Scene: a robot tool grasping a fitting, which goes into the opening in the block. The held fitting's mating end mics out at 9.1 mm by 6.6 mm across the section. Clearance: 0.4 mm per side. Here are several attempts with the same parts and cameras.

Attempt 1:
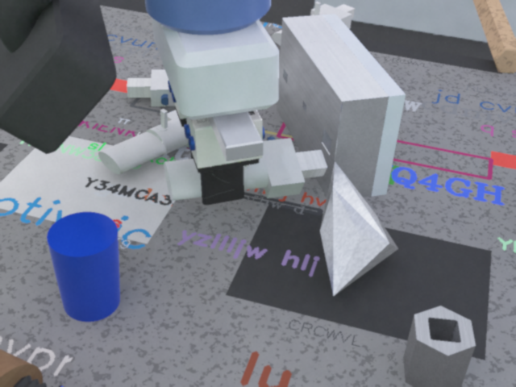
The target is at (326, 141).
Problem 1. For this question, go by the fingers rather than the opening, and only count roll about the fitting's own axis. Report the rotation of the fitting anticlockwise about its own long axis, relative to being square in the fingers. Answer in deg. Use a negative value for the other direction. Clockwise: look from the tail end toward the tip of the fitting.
-23

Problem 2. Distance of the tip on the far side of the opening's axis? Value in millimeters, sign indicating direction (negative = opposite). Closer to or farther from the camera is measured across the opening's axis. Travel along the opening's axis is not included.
-6

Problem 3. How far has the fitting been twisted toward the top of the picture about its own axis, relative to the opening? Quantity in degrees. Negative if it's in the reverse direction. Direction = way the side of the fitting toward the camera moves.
-23
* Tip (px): (322, 162)

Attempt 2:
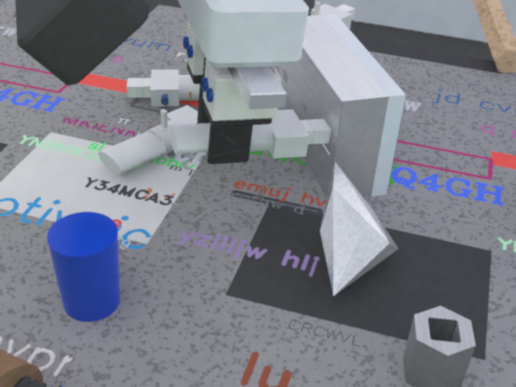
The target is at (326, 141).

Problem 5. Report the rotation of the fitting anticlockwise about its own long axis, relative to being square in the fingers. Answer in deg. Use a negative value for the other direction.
0

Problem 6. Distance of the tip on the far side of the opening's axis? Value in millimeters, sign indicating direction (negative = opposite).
-3

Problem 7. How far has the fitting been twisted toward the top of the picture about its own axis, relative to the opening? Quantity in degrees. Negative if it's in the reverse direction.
0
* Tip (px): (326, 130)

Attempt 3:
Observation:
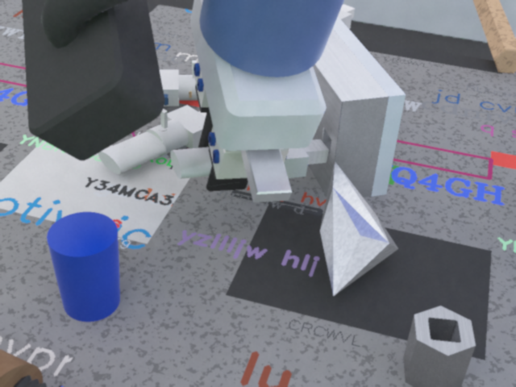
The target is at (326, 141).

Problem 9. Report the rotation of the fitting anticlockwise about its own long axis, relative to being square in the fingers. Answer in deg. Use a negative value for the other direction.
+22

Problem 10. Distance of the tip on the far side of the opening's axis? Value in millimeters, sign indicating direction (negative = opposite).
+3

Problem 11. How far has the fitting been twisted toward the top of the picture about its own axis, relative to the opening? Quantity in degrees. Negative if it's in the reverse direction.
+2
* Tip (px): (323, 150)

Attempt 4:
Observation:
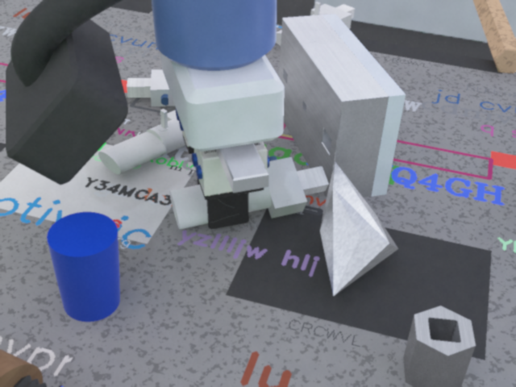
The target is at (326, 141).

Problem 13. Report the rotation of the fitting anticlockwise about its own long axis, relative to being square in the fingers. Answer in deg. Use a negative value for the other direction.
-27

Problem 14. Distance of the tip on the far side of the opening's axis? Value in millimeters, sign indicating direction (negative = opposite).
+2

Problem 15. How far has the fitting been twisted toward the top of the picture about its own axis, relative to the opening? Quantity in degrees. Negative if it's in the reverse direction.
-27
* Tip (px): (323, 178)

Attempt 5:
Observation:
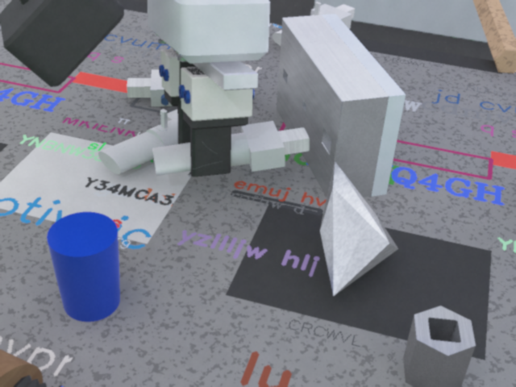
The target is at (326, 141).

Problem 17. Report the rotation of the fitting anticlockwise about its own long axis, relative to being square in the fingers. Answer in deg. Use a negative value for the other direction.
-12

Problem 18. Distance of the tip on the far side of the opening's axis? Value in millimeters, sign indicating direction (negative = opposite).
+4

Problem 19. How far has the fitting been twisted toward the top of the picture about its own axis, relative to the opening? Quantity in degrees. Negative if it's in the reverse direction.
+1
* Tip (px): (306, 139)

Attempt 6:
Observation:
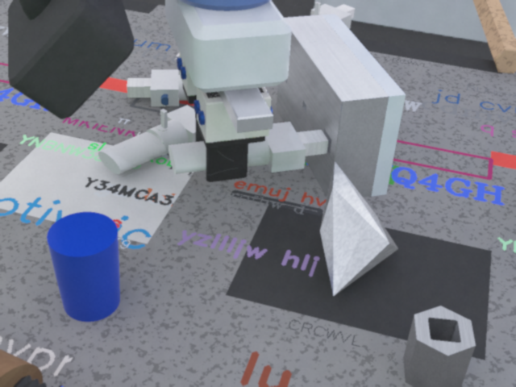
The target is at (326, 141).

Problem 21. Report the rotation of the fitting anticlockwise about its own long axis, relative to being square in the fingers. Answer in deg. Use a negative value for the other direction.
0

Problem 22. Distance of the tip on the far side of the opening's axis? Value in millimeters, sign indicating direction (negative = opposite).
0

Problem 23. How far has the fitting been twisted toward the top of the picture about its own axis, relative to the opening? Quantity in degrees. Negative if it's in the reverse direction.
0
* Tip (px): (324, 141)

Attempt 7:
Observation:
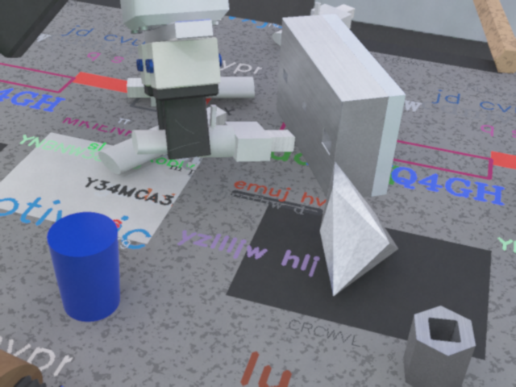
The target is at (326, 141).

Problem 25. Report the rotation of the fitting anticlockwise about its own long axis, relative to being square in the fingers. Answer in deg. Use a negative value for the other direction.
-13

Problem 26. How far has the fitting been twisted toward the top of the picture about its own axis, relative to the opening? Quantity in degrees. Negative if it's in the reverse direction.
+13
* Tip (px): (290, 140)

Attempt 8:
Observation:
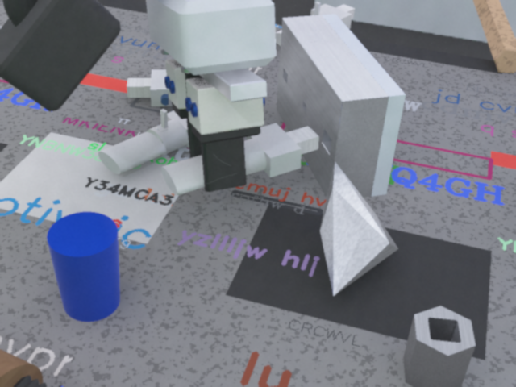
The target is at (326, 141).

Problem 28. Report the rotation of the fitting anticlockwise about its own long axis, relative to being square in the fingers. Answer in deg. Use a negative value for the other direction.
-15

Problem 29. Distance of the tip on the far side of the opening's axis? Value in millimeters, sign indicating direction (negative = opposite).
-1

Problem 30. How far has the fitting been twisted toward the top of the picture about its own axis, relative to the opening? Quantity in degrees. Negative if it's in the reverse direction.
0
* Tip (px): (313, 137)
